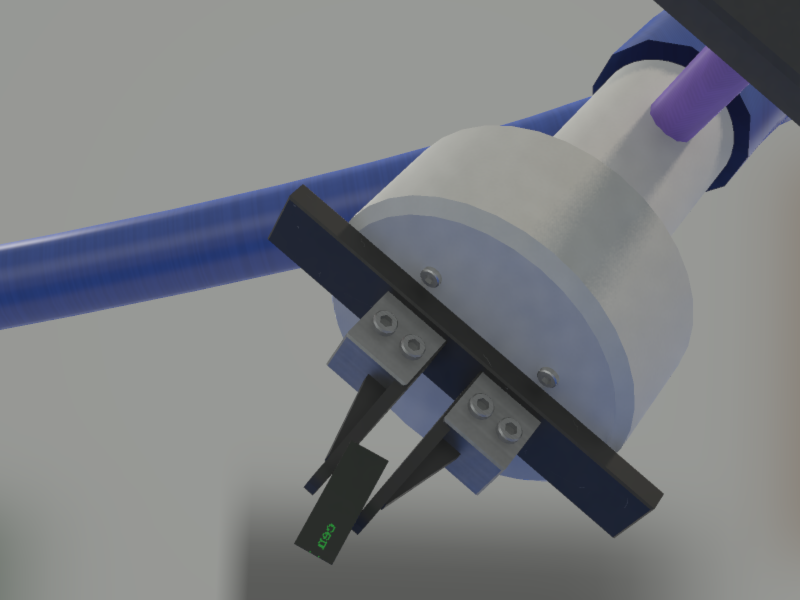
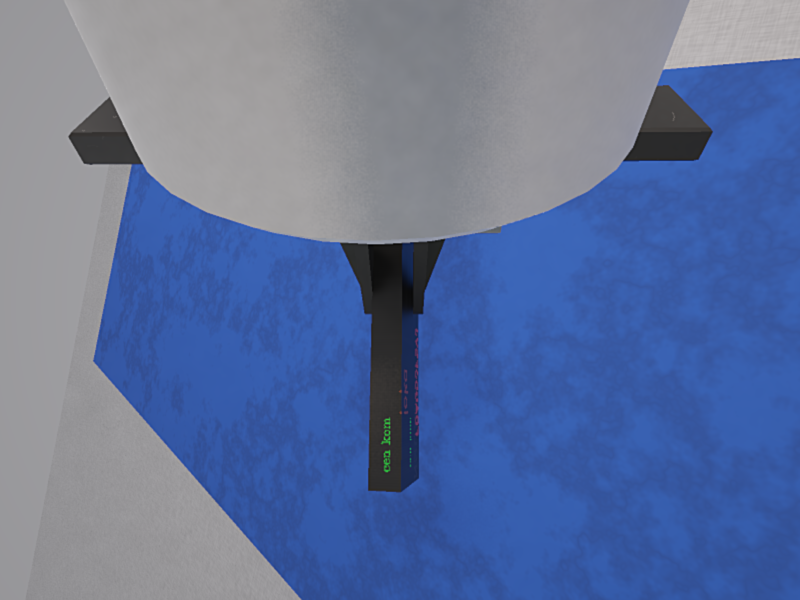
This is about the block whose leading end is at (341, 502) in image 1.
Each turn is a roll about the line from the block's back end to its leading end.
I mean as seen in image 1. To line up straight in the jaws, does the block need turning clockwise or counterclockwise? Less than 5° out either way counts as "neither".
Clockwise
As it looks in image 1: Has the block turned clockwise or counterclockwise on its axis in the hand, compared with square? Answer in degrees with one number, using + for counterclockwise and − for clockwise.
12
